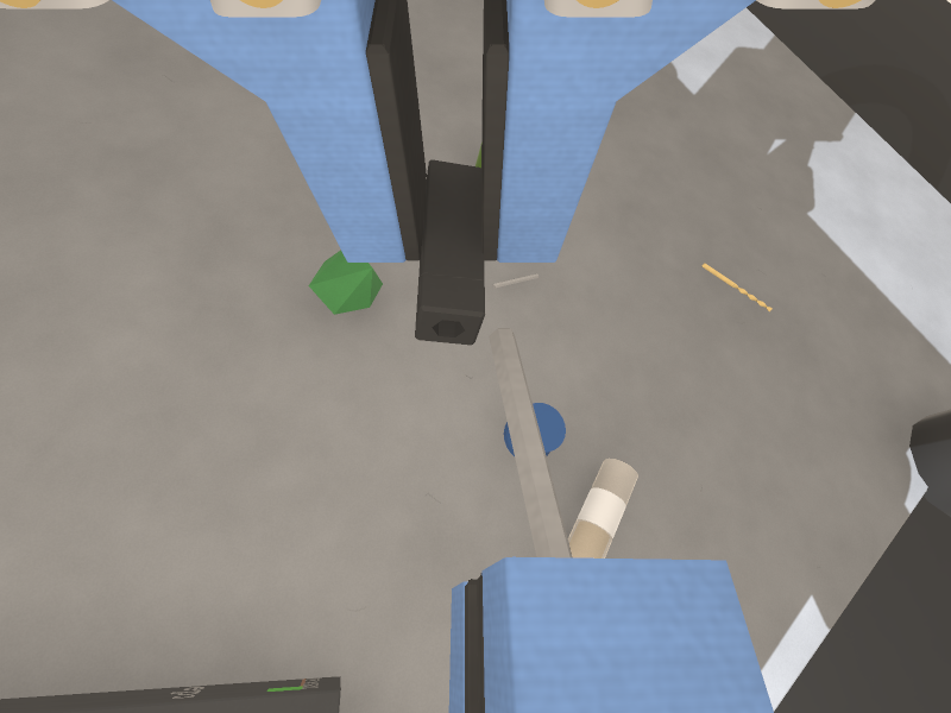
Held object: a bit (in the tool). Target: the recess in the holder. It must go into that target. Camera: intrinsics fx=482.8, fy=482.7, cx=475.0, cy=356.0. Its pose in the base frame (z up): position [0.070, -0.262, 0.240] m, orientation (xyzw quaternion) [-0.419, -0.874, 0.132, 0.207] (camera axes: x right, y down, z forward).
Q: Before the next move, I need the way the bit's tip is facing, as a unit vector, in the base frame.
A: [-0.73, -0.64, -0.25]

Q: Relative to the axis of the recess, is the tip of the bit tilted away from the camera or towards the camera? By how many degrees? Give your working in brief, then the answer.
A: If it were straight, the bit would be seen about 57° from end-on
It's seen about 51° from end-on
Its back end leans 57 - 51 = 6° towards the camera, so its tip points away from the camera
Answer: away, 6°

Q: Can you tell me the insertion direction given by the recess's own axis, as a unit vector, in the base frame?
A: [-0.82, -0.56, -0.10]

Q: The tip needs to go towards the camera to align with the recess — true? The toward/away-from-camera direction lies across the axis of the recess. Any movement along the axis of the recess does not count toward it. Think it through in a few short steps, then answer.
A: Tip at [501, 334], recess at [448, 329]
Gap along the axis ≈ 0.3 mm
Pushed straight in, it lands at [501, 332]
Its miss has a component of 3.8 px away from the camera
Scale that way ≈ 4.95 px/mm
Offset = 3.8 / 4.95 = 0.8 mm
Answer: yes

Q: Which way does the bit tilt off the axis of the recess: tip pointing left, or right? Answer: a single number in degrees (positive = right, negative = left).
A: -8

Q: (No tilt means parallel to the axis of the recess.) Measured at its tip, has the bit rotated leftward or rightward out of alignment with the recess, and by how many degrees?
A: Leftward, 8°
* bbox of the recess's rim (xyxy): [432, 320, 464, 337]
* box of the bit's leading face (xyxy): [488, 327, 514, 342]
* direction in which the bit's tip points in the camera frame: [-0.15, -0.79, 0.60]
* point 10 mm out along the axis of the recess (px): [446, 411]
